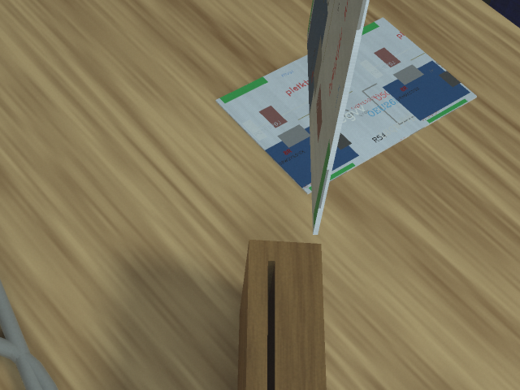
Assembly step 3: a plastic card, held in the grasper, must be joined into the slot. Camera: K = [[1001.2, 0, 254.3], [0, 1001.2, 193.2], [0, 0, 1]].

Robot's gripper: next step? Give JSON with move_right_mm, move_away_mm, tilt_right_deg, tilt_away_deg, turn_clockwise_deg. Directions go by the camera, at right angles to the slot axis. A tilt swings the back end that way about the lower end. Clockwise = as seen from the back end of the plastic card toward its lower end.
{"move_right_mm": 0.0, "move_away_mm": -0.2, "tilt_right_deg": 0, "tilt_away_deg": 0, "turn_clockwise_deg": 0}

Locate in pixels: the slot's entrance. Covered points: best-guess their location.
[271, 345]

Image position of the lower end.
[311, 127]

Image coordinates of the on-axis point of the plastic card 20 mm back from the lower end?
[325, 53]

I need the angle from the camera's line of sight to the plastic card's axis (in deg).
44

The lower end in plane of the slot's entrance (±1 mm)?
No

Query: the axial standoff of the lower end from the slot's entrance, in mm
85

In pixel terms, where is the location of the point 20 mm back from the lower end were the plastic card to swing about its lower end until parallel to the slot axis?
[325, 53]

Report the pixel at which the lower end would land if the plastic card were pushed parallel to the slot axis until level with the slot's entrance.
[271, 345]
